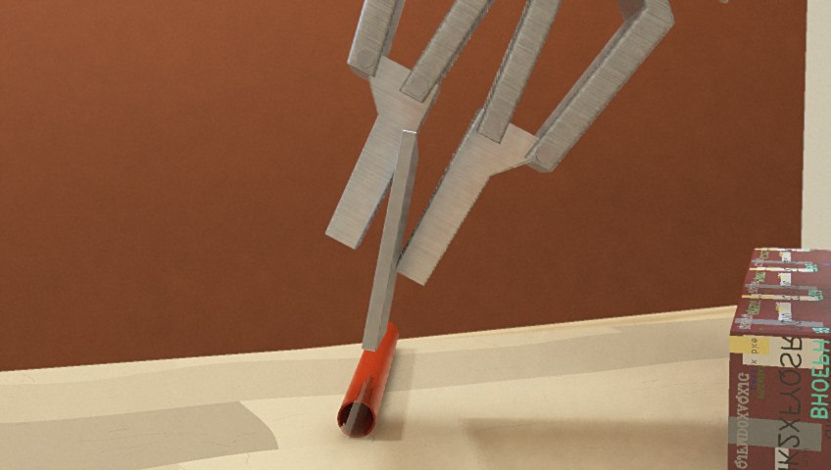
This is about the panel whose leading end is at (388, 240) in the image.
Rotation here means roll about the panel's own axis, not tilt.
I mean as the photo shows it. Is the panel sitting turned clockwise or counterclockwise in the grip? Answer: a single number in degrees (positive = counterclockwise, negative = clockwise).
17
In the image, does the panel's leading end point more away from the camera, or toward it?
toward
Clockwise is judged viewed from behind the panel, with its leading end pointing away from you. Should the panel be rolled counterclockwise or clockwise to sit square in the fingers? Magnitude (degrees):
counterclockwise, 17°
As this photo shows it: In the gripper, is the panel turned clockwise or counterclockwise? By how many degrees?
counterclockwise, 17°
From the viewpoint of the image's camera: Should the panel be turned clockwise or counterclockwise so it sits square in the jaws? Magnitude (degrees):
clockwise, 17°
